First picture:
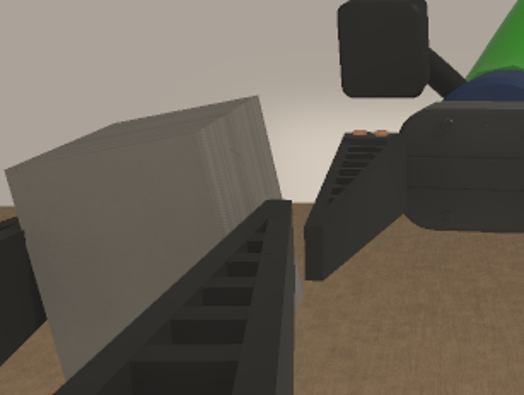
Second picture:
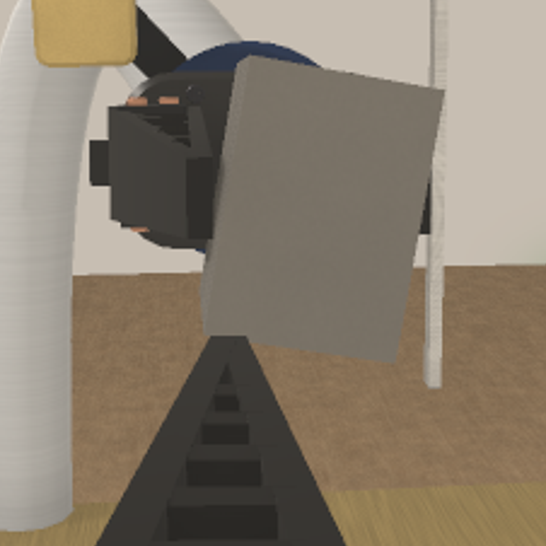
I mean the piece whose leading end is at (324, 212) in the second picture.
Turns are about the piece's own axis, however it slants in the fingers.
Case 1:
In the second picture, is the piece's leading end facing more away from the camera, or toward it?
toward
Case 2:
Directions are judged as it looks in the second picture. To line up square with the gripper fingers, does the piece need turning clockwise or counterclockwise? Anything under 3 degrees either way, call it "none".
counterclockwise
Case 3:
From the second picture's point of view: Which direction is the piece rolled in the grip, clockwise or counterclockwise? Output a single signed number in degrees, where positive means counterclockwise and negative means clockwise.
-10
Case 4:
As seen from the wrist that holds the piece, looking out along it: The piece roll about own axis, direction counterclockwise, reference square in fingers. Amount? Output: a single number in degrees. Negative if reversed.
+10
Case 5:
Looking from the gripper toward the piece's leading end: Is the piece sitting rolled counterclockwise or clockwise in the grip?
counterclockwise
